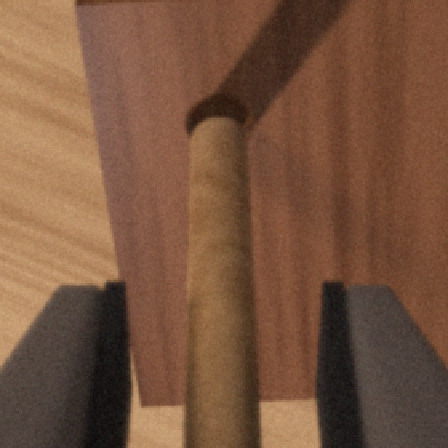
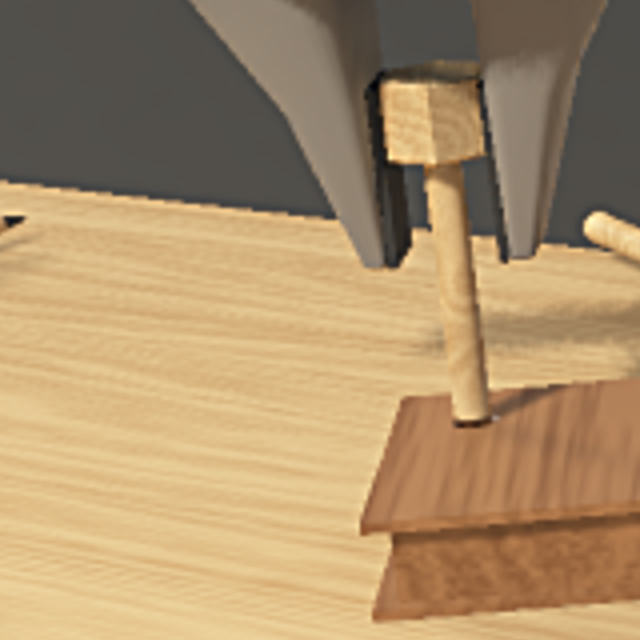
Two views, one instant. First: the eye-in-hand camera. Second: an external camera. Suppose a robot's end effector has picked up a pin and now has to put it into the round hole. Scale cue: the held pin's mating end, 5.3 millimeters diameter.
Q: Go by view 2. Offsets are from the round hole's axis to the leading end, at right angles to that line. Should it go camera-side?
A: No.
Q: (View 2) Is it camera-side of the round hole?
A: Yes.
